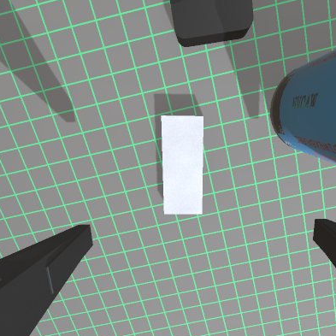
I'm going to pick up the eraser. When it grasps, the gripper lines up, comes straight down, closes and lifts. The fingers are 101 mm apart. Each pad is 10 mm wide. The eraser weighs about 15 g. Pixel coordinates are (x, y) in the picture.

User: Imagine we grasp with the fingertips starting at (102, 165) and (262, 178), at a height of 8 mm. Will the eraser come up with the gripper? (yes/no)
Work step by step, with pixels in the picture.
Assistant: Way in: clear.
The fingers overlap it by 5 mm from their tips.
Width at the pads: 24 mm
Once gripped, the pads press on it head-on.
Weight: about 15 g
Center of mass: (183, 165), 4 mm horizontally from the middle of where it's gripped
The pads can hold that.
Answer: yes
